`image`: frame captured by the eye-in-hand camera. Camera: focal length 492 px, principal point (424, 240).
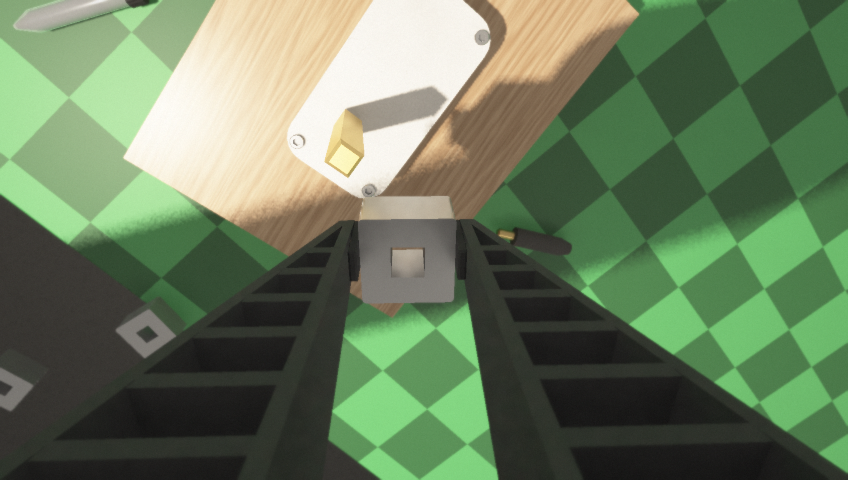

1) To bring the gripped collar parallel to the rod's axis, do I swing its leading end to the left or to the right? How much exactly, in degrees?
Left, 6 degrees
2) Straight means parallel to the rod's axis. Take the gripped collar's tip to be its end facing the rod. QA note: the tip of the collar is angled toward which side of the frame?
Right
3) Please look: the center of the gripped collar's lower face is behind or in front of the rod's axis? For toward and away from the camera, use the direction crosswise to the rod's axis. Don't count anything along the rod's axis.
Behind
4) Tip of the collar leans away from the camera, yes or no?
No
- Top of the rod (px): (344, 159)
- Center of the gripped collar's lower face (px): (407, 236)
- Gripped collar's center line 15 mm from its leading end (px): (407, 261)
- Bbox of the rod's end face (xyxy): [329, 144, 359, 174]
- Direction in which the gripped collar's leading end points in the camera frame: [-0.04, -0.43, 0.90]
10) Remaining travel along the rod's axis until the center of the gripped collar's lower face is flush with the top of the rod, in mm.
Unclear when looking along the axis: probably 0 to 10 mm. A side view would help.
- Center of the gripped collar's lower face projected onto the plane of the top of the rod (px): (406, 231)
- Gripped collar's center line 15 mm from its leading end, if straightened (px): (413, 257)
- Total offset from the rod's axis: 27.0 mm
